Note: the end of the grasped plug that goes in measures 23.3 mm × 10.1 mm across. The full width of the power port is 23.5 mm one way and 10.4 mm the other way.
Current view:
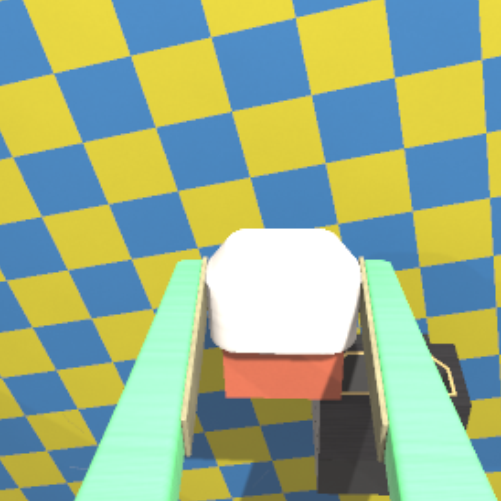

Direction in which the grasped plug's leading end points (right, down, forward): [0.06, 0.82, 0.57]
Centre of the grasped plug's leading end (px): (282, 380)
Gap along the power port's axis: 0.2 mm
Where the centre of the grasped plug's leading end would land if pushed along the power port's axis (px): (282, 380)
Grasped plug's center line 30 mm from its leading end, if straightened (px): (281, 270)
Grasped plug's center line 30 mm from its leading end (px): (282, 269)
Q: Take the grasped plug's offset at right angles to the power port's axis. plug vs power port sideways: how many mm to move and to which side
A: 21.8 mm, right
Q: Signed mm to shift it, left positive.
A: -21.8 mm
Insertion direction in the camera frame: [0.06, 0.81, 0.58]
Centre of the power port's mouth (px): (389, 373)
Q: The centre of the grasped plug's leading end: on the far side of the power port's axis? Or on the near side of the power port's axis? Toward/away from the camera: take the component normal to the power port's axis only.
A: Near side
